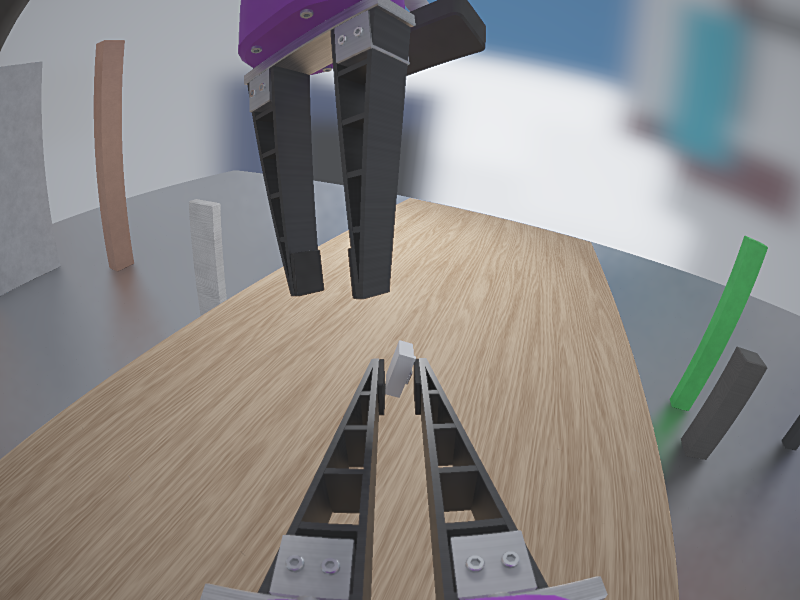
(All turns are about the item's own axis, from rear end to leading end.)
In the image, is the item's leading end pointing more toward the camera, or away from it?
Away
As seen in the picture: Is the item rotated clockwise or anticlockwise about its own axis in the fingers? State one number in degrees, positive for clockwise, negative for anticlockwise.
19.3
